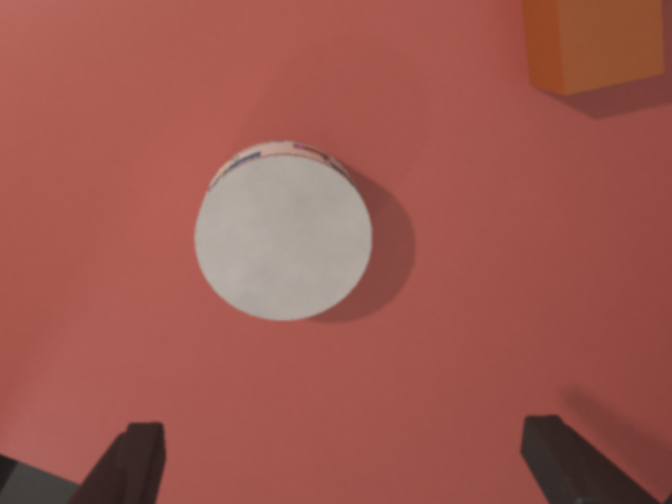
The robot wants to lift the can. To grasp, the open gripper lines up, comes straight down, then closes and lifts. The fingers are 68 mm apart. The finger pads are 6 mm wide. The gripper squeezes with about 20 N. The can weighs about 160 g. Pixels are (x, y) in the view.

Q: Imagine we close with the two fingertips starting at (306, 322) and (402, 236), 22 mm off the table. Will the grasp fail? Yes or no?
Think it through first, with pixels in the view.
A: Way in: clear.
The fingers overlap it by 13 mm from their tips.
They only catch its edge, so the first finger pushes it aside.
Answer: Yes
